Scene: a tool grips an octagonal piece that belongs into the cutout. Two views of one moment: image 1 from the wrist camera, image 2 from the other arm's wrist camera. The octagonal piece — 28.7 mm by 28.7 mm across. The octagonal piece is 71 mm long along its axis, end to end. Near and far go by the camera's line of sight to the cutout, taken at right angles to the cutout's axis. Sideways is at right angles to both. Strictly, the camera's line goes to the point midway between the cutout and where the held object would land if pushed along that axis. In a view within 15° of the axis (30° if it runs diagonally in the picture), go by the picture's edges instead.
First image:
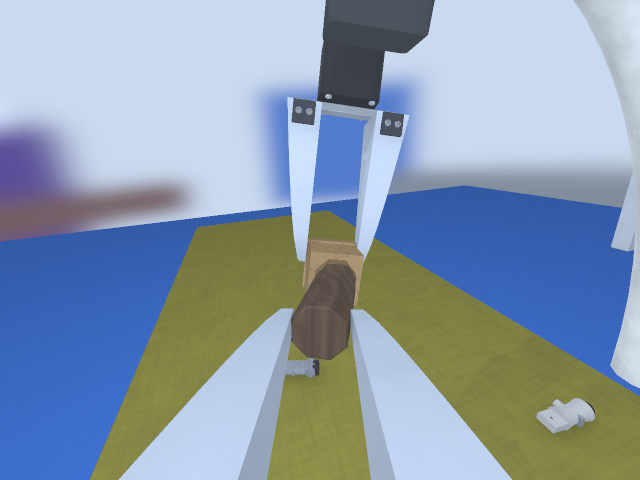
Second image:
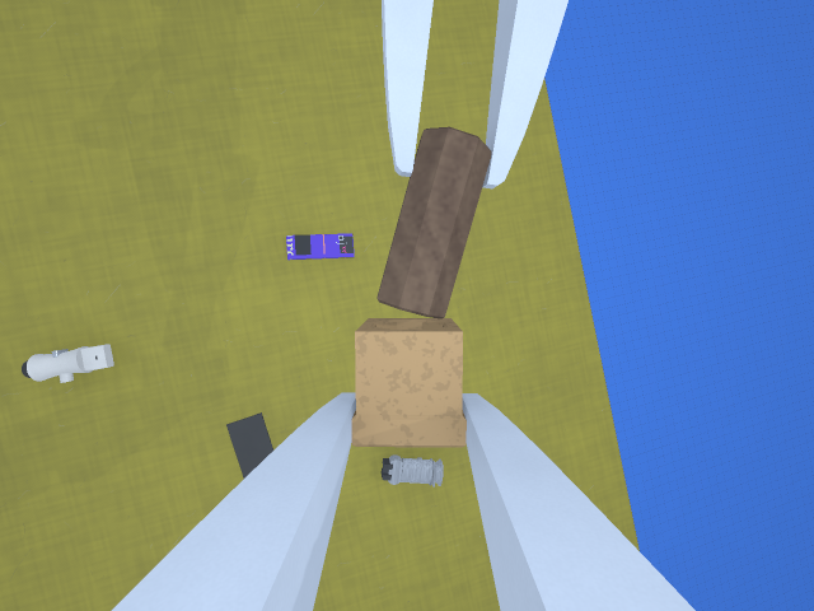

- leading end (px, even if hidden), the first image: (336, 282)
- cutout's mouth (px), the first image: (334, 279)
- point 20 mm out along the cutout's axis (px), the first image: (339, 290)
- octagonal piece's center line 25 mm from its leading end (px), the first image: (331, 296)
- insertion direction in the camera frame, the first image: [-0.09, -0.23, 0.97]
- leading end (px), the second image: (409, 309)
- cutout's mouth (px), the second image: (409, 324)
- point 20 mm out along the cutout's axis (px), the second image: (409, 276)
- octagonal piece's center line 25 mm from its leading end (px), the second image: (425, 252)
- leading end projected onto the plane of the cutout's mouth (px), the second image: (409, 324)
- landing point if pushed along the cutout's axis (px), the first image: (334, 279)
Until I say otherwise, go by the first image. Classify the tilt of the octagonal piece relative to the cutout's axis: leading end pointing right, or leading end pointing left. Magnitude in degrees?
14 deg right
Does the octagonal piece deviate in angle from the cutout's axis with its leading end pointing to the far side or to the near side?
far side
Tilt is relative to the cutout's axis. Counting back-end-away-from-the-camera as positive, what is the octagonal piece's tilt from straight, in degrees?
-6 degrees
